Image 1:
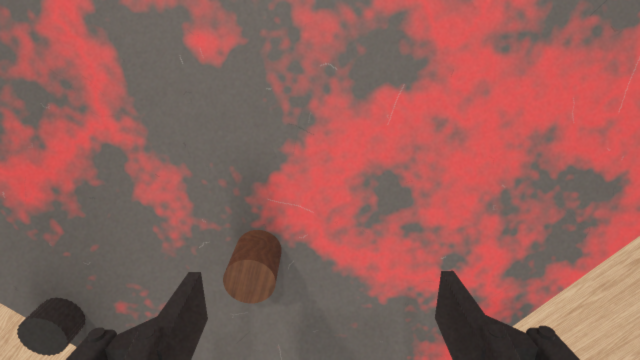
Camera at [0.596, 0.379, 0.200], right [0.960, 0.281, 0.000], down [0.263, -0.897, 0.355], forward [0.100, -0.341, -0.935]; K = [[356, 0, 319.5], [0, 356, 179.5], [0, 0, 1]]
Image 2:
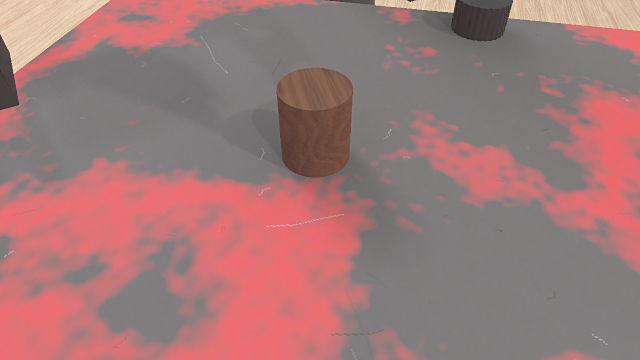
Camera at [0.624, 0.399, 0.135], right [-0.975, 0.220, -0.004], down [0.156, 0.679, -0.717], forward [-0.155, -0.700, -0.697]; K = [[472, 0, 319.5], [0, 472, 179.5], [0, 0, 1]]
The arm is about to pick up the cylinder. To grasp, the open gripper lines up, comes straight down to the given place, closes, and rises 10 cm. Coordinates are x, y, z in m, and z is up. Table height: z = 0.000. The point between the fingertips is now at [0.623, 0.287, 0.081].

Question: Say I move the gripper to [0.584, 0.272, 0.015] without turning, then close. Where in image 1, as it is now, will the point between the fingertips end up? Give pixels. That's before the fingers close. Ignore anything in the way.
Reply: [250, 225]

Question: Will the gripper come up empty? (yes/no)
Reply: yes

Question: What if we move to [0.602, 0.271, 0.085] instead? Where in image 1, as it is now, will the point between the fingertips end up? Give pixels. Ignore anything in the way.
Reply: [262, 321]

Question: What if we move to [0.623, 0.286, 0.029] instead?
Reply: [320, 233]

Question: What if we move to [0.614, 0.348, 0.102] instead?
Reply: [351, 172]

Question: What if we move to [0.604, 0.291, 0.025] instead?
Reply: [290, 214]
